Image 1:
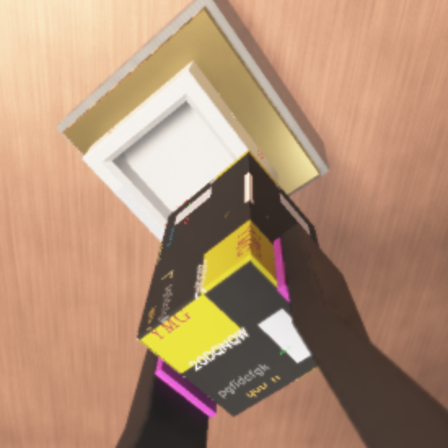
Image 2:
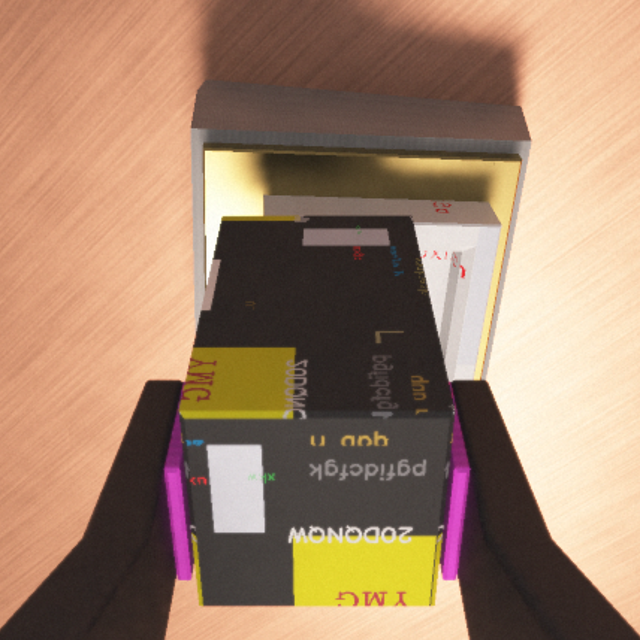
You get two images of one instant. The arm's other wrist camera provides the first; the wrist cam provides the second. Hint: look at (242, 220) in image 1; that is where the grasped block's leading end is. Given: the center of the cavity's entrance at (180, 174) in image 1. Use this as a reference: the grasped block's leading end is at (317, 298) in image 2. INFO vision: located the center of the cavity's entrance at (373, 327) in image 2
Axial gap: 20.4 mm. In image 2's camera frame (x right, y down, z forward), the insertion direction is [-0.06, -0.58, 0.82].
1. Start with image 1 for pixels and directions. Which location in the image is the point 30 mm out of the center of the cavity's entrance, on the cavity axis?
(165, 219)
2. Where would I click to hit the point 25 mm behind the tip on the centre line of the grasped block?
(241, 264)
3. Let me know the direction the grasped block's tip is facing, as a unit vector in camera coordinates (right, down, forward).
[0.00, -0.58, 0.82]
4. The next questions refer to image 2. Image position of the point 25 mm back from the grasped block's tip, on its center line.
(317, 376)
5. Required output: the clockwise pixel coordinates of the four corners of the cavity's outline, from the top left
(297, 251), (464, 255), (441, 396), (290, 393)
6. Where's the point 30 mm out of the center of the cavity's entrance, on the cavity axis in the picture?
(393, 411)
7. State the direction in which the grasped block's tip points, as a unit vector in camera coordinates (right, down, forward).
[0.00, -0.58, 0.82]
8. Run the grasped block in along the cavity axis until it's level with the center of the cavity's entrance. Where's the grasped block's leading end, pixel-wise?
(310, 249)
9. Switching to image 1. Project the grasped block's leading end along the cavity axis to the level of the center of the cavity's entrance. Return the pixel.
(245, 189)
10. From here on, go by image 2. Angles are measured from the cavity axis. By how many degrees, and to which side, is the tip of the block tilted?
4° to the right
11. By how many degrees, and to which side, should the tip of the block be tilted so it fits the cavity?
4° to the left
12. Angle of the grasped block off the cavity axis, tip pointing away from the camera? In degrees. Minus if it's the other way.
1
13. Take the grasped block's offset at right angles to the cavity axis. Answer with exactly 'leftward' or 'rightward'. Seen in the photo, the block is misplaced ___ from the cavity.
leftward
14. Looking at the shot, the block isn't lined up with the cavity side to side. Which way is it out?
Left
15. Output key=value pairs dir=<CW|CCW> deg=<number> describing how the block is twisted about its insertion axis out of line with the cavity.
dir=CCW deg=3
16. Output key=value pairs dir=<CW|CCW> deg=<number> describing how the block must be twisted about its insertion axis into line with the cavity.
dir=CW deg=3
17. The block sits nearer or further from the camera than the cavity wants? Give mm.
Nearer, 19.2 mm.
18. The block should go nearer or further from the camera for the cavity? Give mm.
Further, 19.2 mm.
